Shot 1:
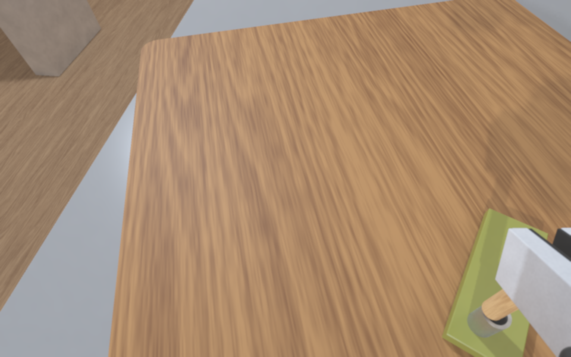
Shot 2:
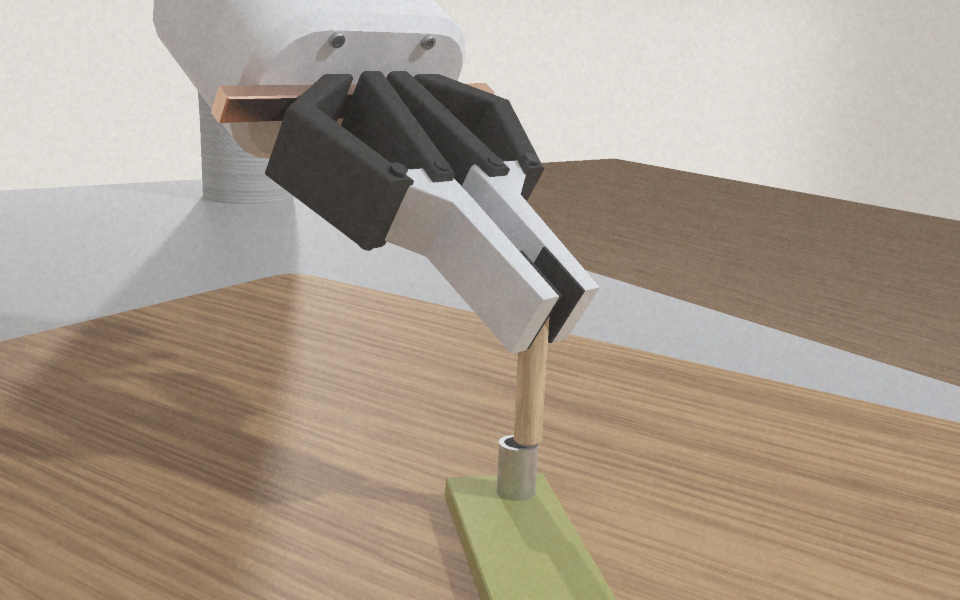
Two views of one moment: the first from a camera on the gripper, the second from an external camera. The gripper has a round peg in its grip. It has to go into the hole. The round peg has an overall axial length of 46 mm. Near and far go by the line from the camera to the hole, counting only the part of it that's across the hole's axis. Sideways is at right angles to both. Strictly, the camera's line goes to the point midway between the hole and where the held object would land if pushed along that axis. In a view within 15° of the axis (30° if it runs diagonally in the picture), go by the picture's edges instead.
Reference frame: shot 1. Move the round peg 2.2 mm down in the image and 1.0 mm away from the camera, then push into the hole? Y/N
Yes. It's already straight, so go ahead.
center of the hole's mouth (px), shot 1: (497, 314)
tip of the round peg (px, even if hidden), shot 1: (491, 310)
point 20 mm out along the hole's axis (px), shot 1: (524, 299)
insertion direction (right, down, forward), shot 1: [0.03, 0.60, 0.80]
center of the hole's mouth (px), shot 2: (518, 442)
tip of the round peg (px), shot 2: (527, 442)
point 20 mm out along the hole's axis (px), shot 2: (522, 374)
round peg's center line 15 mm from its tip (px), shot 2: (530, 391)
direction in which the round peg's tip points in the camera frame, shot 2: [-0.04, 0.96, 0.26]
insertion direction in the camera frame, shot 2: [-0.04, 0.96, 0.26]
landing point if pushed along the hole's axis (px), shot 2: (527, 442)
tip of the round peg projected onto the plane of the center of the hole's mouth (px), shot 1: (490, 310)

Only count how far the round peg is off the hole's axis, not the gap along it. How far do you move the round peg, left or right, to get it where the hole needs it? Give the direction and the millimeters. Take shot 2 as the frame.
2.4 mm left

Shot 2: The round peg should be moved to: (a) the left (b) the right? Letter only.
a

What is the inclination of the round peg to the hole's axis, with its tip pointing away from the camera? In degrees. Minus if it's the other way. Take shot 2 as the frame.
0
